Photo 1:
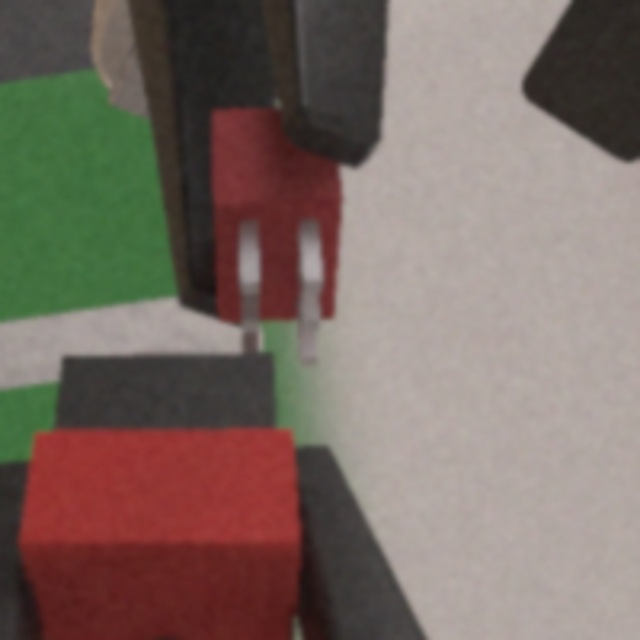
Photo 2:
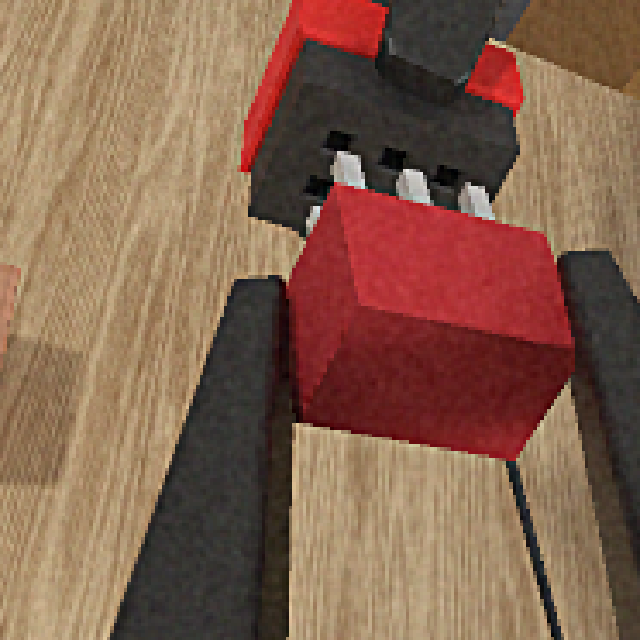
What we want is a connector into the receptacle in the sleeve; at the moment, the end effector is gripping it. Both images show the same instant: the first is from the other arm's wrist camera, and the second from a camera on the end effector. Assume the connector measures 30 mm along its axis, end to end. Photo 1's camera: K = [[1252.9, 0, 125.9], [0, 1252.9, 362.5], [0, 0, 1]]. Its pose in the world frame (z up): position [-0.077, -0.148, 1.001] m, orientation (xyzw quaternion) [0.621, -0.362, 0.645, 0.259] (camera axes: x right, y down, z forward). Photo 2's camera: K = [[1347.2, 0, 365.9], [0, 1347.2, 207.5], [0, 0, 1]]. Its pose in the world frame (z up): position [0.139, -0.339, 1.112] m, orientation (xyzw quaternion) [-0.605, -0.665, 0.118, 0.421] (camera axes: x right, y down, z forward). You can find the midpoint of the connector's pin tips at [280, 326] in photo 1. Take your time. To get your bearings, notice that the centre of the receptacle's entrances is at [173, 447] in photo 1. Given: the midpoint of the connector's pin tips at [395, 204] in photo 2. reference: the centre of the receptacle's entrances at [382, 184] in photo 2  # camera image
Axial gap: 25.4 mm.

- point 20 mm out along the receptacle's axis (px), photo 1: [177, 331]
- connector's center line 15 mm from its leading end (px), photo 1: [276, 244]
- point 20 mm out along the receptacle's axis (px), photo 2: [386, 273]
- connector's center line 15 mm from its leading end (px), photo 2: [417, 289]
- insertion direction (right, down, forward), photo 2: [-0.02, -0.57, 0.82]
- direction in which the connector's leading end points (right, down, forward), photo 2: [-0.14, -0.62, 0.78]
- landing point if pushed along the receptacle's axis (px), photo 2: [388, 94]
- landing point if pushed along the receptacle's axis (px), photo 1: [288, 471]
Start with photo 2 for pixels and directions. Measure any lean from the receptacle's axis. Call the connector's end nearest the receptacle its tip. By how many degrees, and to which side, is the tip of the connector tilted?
7° to the left
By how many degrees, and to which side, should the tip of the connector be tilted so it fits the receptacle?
7° to the right
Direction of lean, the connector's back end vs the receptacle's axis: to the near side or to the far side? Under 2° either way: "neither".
far side
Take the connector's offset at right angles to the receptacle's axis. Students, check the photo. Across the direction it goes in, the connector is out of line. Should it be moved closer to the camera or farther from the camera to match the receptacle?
Farther
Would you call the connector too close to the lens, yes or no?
Yes
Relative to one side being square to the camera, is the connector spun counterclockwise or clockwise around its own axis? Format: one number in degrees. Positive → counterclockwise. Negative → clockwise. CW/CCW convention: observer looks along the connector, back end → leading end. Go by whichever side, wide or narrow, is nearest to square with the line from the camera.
-34
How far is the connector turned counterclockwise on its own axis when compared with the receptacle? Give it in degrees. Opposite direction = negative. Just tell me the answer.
-1
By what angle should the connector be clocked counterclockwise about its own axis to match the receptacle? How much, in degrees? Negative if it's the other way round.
1
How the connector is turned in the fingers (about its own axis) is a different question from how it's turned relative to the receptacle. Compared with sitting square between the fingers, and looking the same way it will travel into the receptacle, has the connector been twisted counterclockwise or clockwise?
clockwise
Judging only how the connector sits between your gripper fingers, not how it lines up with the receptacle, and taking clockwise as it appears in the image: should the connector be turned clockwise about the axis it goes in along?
No
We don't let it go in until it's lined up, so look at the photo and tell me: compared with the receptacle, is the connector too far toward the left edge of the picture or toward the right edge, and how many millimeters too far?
Toward the right edge, 1.6 mm
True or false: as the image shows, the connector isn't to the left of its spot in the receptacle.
True
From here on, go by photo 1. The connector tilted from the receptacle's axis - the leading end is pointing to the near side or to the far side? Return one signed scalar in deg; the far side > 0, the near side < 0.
8
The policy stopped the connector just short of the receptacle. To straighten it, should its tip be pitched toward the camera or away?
Its tip should be pitched toward the camera.
